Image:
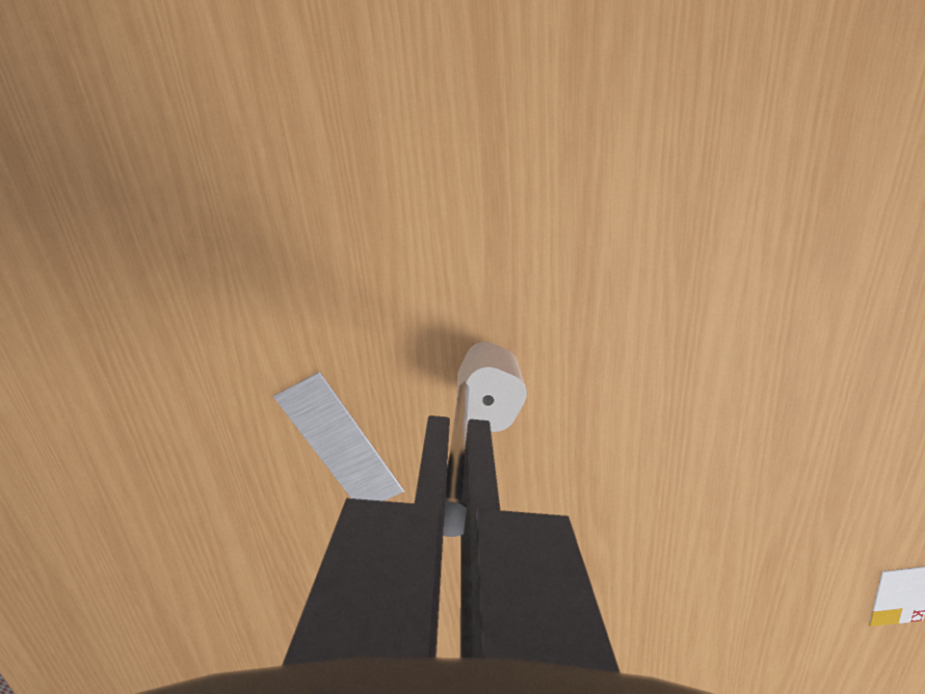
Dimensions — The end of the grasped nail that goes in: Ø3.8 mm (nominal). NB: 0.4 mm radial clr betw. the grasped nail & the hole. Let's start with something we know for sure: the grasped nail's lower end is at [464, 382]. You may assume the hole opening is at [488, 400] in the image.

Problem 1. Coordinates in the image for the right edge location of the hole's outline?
[494, 400]

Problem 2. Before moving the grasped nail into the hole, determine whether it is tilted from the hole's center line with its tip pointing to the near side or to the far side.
Far side

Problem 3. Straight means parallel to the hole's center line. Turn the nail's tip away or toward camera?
toward

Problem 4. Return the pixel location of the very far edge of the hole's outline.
[488, 405]

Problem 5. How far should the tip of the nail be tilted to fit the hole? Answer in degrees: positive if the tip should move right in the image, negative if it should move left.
-2°

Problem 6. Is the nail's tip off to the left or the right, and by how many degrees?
The right, 2°

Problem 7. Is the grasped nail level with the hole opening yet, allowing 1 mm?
No

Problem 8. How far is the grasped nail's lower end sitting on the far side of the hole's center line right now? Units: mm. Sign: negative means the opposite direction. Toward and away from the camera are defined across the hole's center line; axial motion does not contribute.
-11.4

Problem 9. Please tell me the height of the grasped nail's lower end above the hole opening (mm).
7.2

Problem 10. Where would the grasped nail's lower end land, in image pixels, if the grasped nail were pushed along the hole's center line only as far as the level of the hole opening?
[464, 373]

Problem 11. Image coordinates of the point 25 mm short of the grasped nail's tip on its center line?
[461, 416]
